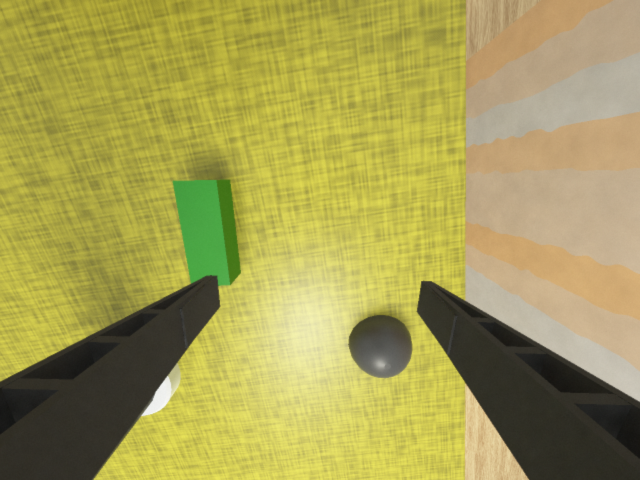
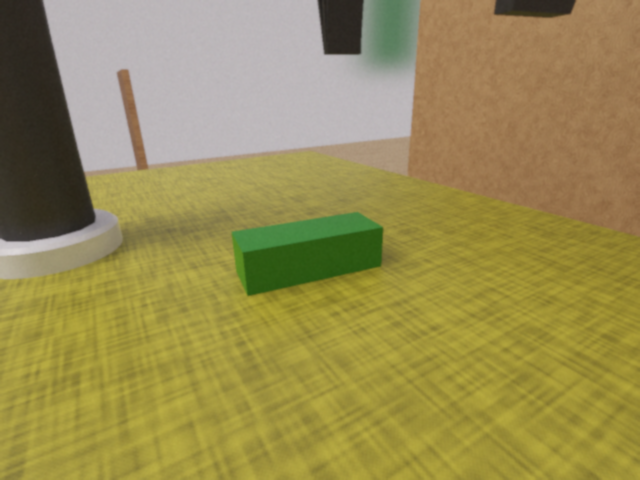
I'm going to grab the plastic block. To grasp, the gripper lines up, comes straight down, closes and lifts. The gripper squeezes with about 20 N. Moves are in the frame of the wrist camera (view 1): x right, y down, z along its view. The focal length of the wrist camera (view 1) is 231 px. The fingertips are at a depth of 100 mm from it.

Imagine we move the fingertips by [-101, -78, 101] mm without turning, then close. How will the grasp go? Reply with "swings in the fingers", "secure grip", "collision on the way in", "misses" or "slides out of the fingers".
secure grip

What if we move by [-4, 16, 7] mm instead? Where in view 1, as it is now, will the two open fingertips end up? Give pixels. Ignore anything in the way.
[217, 321] and [404, 326]

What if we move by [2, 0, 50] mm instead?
[256, 274] and [389, 277]

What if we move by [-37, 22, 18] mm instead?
[162, 325] and [331, 329]

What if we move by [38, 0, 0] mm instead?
[307, 291] and [506, 296]

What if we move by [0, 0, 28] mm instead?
[240, 280] and [397, 284]

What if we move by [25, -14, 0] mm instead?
[275, 258] and [475, 263]

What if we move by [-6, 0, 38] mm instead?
[236, 277] and [380, 280]

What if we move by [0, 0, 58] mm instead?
[255, 272] and [382, 275]
